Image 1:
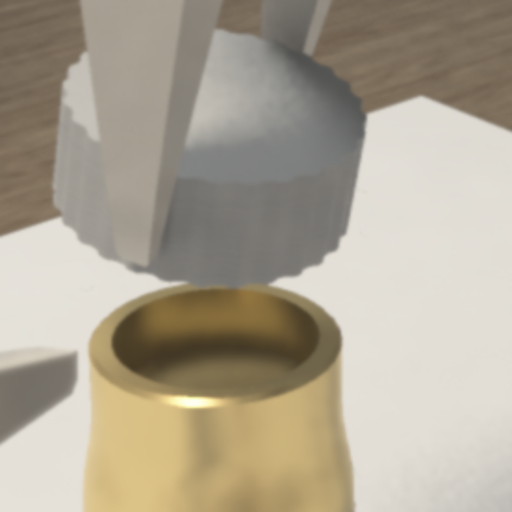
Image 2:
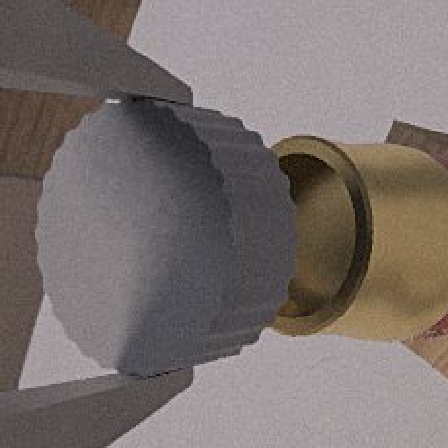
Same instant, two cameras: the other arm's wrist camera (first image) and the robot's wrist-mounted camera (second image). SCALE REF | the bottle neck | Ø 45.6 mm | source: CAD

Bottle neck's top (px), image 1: [216, 336]
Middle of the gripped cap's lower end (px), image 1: [203, 200]
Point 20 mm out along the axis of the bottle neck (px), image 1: [214, 236]
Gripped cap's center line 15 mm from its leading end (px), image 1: [213, 127]
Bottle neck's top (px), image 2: [291, 235]
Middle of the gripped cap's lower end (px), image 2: [193, 235]
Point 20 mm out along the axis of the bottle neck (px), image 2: [224, 229]
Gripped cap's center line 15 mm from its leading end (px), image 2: [142, 237]
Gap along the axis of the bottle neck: 2.8 cm
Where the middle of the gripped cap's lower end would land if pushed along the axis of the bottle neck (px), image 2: [287, 242]
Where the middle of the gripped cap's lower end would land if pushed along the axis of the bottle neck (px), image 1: [206, 339]
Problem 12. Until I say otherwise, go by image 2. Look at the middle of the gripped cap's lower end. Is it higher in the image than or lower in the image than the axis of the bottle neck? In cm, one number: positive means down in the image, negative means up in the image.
0.2
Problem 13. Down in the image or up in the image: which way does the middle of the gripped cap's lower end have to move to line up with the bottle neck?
Up
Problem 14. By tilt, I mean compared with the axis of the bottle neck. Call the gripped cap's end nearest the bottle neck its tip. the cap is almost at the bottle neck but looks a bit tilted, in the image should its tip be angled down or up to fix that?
its tip should be angled down.
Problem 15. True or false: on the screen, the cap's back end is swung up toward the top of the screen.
False
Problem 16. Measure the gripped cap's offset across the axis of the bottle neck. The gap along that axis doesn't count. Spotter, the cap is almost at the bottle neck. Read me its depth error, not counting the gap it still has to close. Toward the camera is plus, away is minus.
-1 mm
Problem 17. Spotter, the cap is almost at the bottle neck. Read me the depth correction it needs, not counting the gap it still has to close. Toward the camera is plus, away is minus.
+1 mm
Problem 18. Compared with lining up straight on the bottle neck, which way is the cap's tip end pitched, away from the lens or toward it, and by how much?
Away from the lens, 11°
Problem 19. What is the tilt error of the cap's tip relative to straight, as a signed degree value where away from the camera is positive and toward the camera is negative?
+11°
